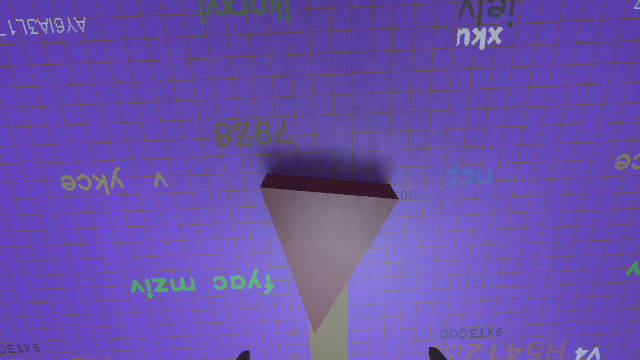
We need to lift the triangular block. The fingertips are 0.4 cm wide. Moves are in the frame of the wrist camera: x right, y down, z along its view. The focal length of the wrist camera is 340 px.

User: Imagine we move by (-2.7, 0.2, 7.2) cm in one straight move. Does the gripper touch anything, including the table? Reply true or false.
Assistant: true
